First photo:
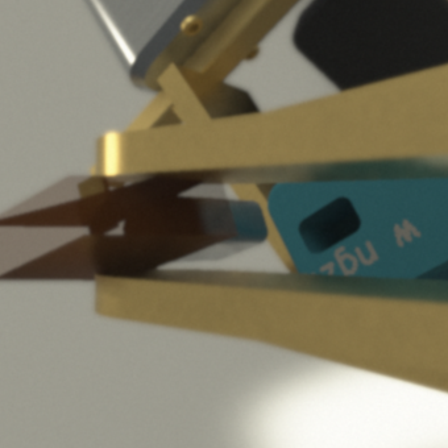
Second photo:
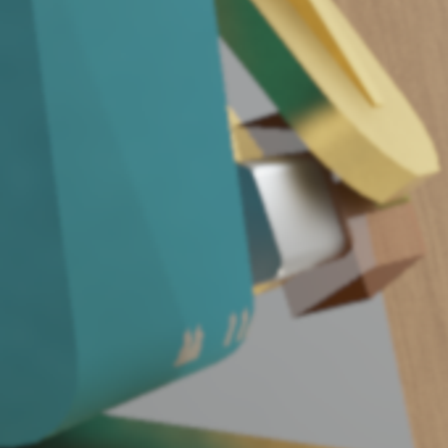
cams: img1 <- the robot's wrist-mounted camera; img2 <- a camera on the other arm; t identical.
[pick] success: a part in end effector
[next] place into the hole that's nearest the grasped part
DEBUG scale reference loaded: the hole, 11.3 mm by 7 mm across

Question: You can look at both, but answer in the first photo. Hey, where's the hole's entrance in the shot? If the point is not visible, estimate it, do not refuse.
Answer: (328, 225)
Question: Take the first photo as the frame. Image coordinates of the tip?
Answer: (235, 231)
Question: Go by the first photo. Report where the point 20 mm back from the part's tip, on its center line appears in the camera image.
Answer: (152, 230)
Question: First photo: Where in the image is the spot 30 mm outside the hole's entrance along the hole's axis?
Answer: (238, 224)
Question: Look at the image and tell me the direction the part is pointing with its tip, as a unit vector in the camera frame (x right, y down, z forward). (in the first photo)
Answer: [0.64, -0.01, 0.77]
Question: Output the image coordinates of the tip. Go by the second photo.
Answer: (236, 226)
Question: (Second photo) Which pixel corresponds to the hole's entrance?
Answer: (88, 232)
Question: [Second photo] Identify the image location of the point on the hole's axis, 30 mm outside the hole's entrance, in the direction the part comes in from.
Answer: (241, 200)
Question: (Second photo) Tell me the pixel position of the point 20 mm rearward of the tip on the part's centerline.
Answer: (311, 207)
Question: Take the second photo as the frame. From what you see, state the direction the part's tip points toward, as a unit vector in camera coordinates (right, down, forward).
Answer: [-0.57, 0.00, -0.82]
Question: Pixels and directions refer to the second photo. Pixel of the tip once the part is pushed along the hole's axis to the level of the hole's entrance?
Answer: (93, 261)
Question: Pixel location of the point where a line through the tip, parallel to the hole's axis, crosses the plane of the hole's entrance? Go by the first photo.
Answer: (319, 231)
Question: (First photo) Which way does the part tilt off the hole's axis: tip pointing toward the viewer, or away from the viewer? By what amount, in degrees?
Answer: 0 deg
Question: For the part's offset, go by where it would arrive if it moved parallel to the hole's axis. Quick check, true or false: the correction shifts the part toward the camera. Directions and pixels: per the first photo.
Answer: True
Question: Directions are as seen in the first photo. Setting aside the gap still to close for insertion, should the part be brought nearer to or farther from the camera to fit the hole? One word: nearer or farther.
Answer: nearer
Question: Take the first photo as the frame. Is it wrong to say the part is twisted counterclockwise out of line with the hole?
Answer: Yes
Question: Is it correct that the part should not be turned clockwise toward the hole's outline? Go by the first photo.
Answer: Yes
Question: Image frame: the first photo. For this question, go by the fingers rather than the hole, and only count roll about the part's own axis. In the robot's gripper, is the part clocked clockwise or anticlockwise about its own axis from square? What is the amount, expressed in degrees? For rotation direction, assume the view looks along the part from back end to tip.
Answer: 20 deg anticlockwise
